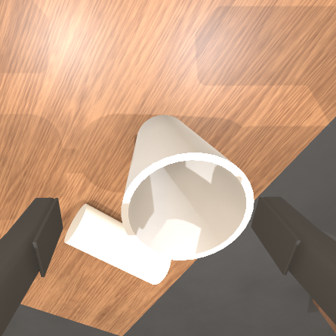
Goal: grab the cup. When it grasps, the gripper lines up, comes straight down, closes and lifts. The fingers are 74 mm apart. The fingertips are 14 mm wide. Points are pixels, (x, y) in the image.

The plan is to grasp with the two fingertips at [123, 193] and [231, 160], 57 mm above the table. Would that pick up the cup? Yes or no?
Yes
